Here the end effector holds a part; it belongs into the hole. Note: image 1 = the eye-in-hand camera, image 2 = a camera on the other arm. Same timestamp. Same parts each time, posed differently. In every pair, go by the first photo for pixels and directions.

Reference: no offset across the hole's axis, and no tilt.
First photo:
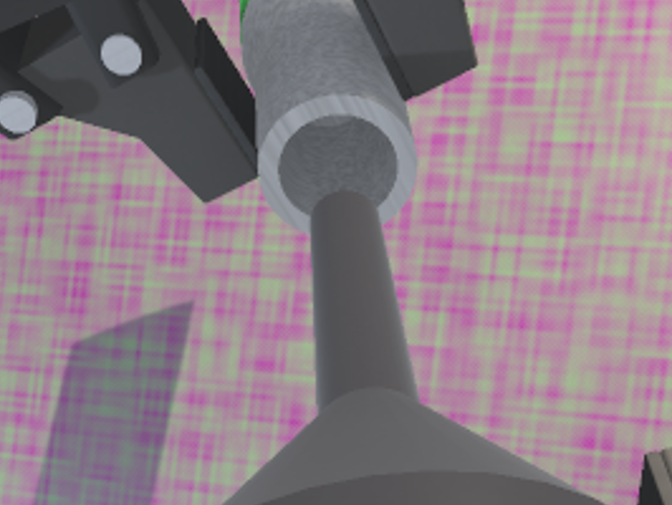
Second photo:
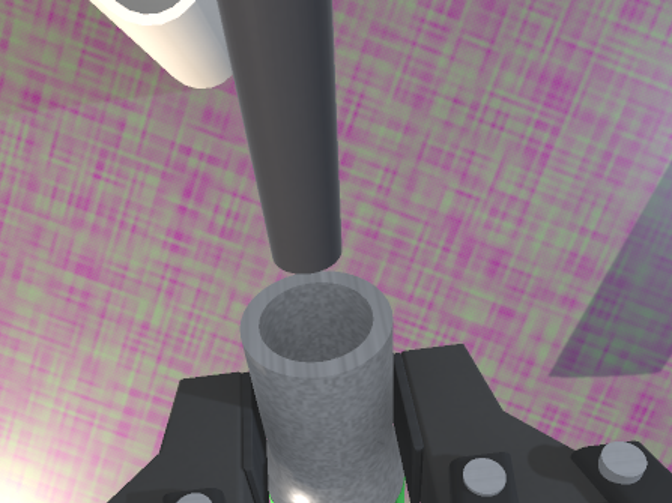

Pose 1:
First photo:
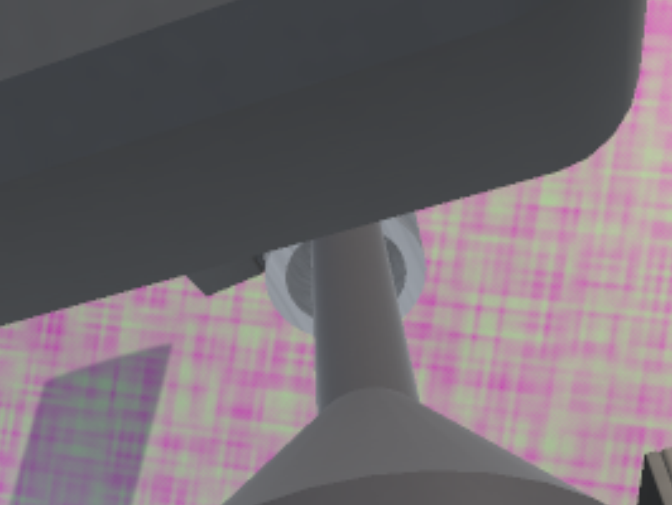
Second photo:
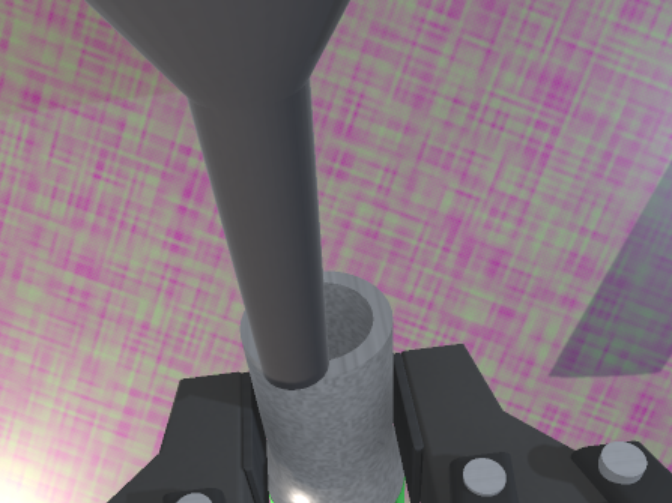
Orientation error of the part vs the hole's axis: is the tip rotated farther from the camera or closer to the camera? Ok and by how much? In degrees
0.0 degrees
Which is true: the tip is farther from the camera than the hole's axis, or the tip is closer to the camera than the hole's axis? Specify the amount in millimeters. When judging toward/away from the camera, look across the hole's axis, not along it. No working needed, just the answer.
Closer, 8 mm
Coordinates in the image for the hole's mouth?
(346, 277)
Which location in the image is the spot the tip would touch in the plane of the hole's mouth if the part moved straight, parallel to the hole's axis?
(344, 220)

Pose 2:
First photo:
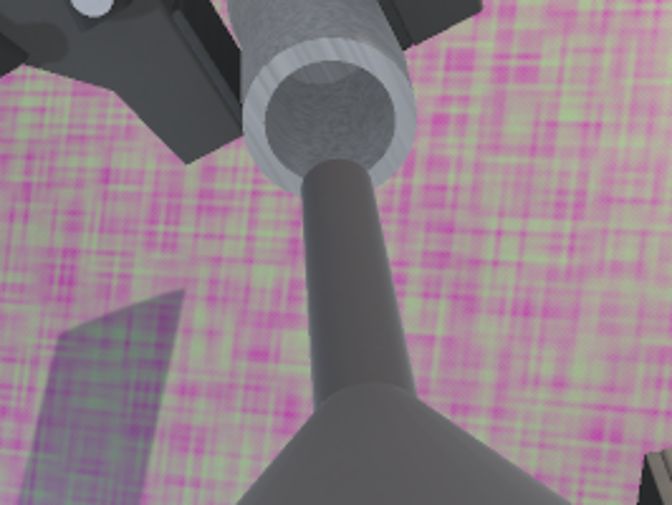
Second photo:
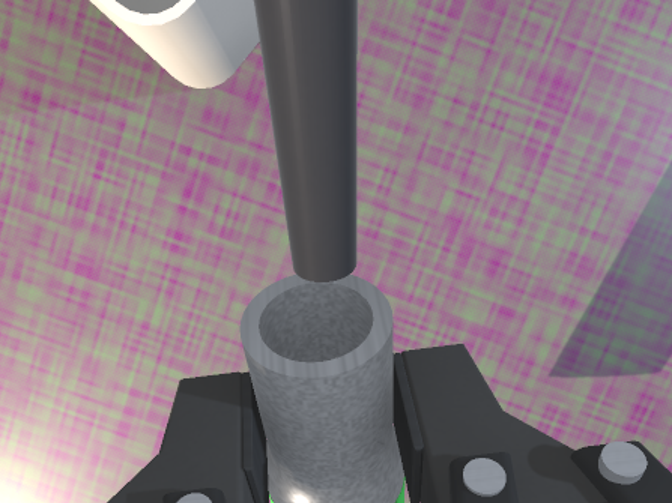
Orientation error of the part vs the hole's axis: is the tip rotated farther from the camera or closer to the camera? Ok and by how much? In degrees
Closer, 5.7 degrees
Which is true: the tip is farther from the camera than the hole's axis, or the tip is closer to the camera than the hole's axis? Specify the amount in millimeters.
Farther, 5 mm
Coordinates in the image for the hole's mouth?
(330, 124)
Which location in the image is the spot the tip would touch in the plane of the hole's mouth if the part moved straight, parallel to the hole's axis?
(333, 165)

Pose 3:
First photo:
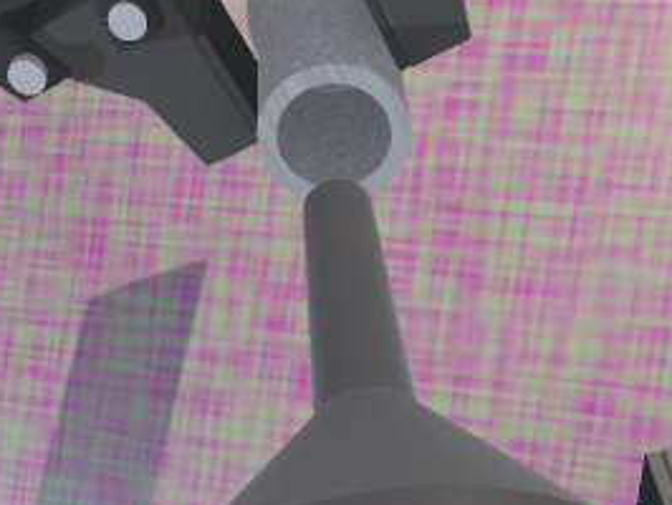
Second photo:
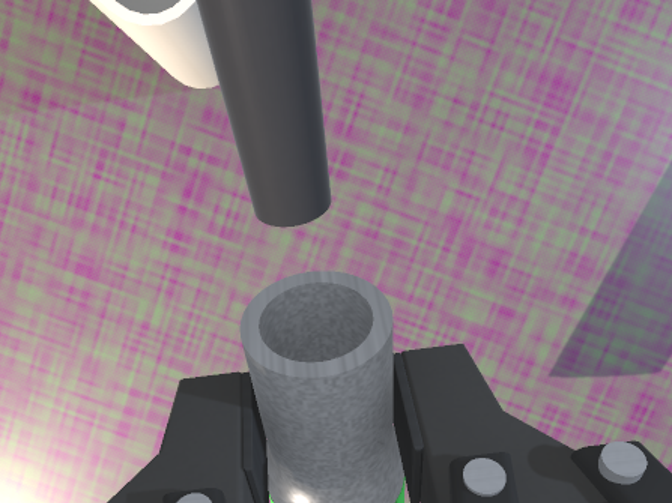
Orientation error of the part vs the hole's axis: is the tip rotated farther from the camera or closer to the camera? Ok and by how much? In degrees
0.0 degrees
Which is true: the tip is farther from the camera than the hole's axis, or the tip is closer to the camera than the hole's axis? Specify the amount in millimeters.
Closer, 2 mm
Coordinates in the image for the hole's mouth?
(334, 137)
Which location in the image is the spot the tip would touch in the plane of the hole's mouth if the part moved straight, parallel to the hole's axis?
(332, 121)

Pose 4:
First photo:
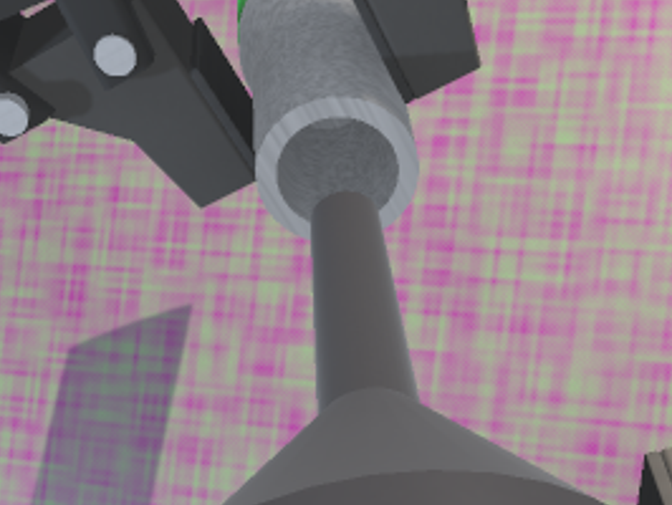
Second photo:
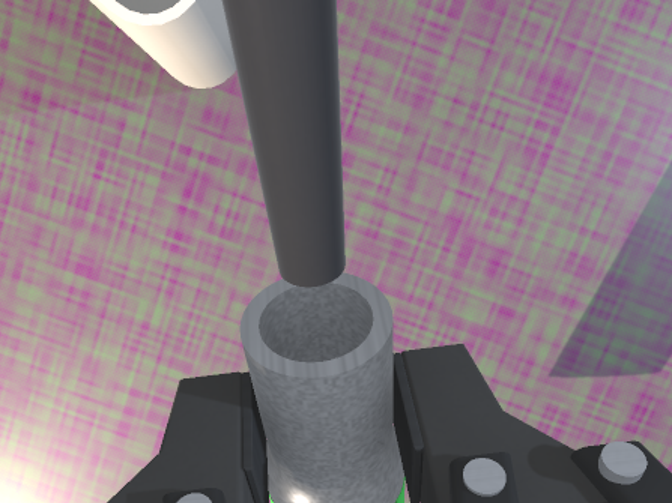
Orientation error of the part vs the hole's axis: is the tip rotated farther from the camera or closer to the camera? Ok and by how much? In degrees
Farther, 0.1 degrees
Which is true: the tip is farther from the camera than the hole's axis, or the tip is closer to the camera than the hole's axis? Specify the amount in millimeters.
Farther, 2 mm
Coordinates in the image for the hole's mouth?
(337, 174)
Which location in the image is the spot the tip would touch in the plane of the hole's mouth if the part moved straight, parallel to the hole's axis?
(340, 185)
